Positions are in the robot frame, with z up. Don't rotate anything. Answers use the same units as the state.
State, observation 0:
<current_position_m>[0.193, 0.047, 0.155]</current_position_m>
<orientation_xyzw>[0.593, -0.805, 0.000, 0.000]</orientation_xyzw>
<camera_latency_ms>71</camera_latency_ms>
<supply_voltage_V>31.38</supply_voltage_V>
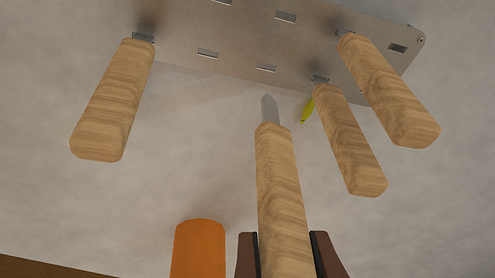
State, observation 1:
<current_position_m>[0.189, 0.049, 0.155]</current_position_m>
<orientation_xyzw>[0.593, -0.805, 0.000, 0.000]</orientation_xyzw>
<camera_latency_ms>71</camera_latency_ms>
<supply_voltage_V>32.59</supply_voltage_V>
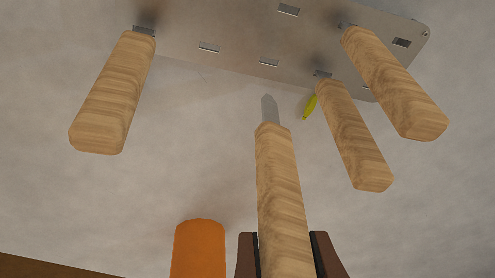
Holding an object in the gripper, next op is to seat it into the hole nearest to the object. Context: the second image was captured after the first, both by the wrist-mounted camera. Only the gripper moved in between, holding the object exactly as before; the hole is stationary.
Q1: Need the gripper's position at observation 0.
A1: [0.193, 0.047, 0.155]
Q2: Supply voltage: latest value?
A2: 32.59 V
